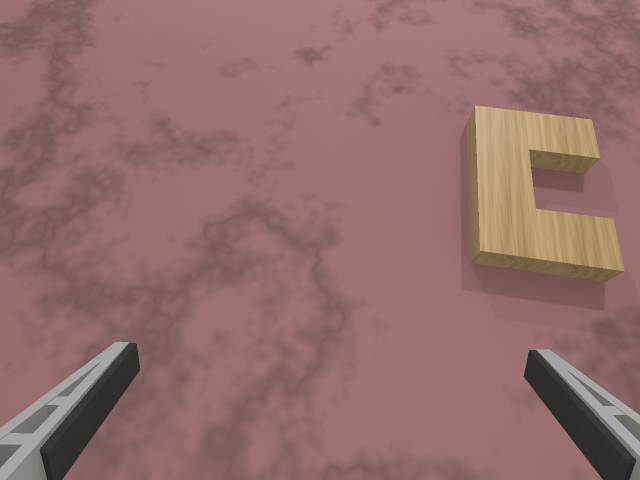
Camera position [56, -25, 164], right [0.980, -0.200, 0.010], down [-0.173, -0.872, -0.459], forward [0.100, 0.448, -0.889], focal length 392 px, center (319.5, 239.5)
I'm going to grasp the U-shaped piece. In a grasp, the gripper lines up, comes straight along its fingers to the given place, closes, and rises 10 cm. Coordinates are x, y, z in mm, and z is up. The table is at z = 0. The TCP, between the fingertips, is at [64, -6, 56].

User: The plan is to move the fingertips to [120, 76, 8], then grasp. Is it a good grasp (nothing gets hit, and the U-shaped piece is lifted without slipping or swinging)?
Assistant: No.
